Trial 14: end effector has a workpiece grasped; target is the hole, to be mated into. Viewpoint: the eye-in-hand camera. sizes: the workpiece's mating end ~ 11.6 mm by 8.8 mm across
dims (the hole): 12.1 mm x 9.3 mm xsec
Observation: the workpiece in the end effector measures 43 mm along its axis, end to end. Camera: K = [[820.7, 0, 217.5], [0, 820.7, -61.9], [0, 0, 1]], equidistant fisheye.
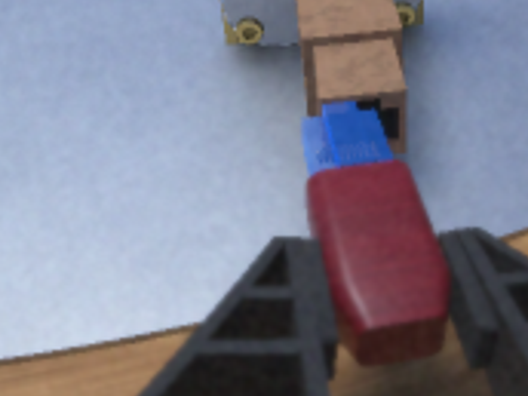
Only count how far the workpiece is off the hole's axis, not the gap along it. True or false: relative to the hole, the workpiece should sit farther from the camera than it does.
True

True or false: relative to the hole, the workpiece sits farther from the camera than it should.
False

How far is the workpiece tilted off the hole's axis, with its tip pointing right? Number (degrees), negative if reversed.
-5

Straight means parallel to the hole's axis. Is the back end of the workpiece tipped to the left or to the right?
right

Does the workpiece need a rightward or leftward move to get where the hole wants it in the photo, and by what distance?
Rightward, 4 mm

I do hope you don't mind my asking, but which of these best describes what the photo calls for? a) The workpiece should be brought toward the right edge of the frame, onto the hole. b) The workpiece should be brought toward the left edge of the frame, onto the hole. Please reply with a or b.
a
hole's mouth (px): [364, 126]
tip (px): [338, 129]
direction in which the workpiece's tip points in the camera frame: [-0.06, -0.42, 0.91]
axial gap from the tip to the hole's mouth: 8 mm
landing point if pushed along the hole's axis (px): [333, 99]
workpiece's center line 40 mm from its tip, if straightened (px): [367, 329]
